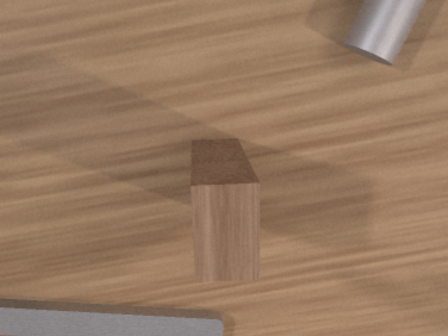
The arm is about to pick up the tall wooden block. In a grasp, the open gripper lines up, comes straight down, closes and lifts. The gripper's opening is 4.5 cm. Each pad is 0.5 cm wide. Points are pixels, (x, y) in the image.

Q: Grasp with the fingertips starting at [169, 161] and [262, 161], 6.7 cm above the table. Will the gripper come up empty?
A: No
